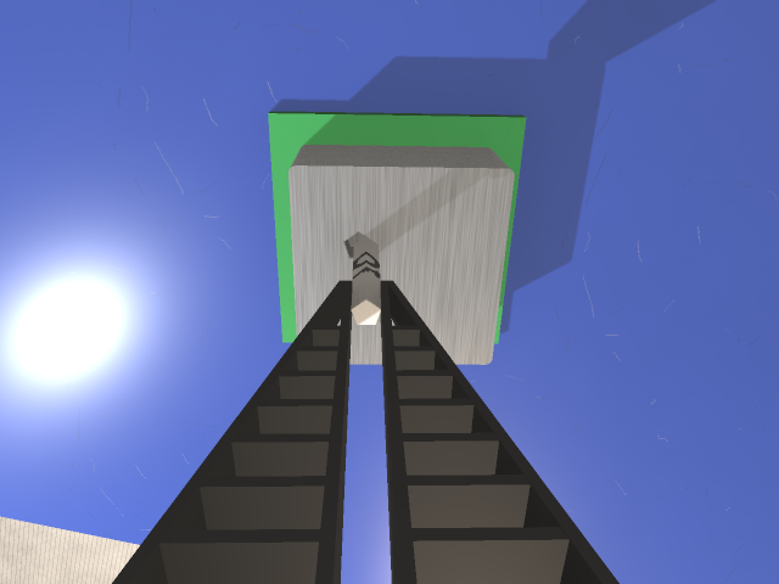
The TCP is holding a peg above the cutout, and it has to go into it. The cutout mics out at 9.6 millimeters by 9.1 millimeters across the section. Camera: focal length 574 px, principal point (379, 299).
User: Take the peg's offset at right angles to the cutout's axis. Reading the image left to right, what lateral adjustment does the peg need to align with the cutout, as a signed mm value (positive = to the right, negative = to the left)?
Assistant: -2.6 mm

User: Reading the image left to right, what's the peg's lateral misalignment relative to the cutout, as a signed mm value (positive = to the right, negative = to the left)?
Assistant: +2.6 mm

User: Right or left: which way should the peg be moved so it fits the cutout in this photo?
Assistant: left
